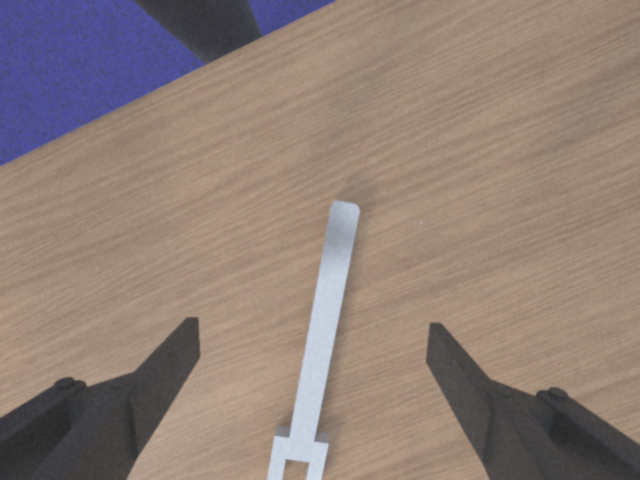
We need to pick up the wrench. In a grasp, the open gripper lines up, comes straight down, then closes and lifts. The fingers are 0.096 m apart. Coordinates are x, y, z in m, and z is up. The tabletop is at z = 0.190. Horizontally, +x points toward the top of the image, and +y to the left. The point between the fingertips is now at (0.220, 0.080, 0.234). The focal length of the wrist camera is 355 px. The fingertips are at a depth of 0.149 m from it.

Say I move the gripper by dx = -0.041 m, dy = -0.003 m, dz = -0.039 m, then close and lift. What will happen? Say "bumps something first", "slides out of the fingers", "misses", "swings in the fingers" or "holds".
holds

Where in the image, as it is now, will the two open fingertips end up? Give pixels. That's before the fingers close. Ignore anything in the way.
(234, 372) and (407, 375)

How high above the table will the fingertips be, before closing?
0.005 m
